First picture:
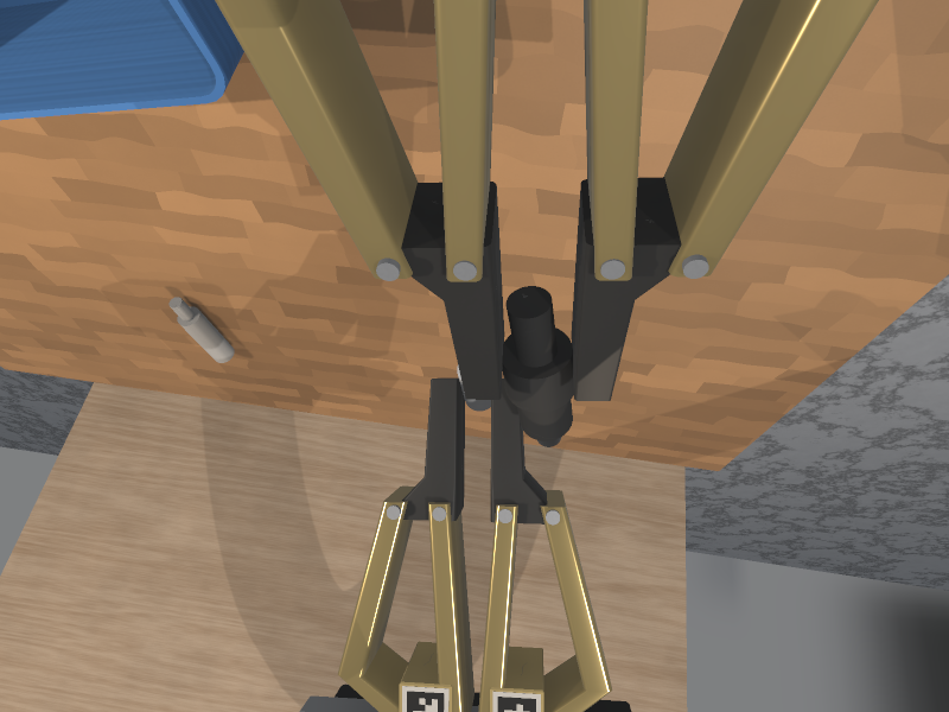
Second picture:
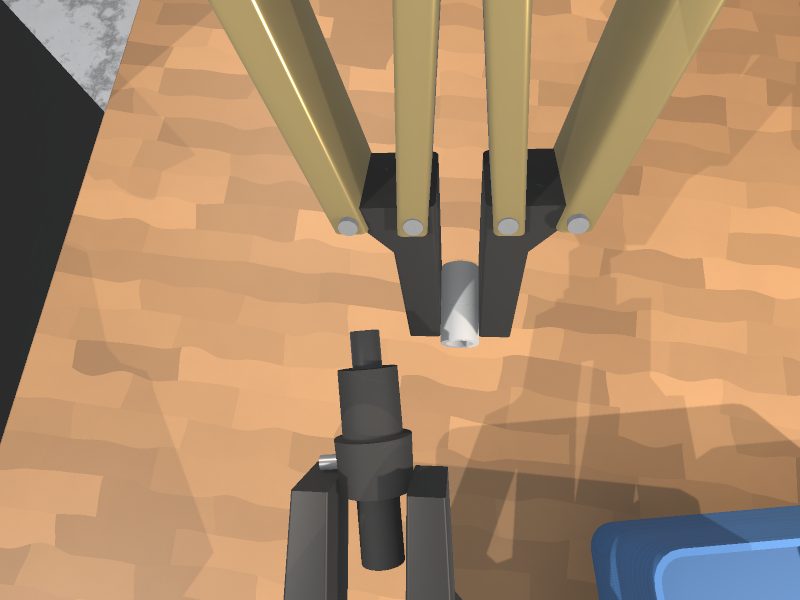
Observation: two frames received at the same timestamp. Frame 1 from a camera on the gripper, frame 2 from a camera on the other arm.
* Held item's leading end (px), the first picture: (549, 437)
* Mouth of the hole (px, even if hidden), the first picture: (474, 369)
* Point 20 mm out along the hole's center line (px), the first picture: (468, 341)
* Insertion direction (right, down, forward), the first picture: [0.09, 0.43, 0.90]
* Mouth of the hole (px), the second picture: (459, 343)
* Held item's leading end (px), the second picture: (364, 330)
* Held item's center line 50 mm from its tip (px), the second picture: (380, 531)
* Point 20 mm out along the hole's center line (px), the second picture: (459, 413)
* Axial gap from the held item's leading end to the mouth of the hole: 2.5 mm
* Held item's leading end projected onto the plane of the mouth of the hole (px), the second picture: (364, 321)
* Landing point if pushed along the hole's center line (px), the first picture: (548, 439)
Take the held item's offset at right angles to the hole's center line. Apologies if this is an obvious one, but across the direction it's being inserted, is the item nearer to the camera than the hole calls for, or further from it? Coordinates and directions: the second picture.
nearer
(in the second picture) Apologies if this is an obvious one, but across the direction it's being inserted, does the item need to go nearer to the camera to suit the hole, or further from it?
further
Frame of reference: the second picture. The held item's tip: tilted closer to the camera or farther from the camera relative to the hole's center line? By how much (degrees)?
Closer, 15 deg
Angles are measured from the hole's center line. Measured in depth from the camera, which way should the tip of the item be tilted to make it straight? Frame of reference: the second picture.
Away from the camera
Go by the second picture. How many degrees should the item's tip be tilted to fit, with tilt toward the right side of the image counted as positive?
7°
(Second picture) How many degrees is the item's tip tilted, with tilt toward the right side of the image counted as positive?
-7°
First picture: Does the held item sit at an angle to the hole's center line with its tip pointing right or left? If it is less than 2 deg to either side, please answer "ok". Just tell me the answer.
Right
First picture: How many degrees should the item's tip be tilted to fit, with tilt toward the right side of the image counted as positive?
-4°
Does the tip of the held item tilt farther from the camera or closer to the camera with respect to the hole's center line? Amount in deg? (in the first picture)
Closer, 16 deg
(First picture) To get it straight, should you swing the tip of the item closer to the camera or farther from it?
farther
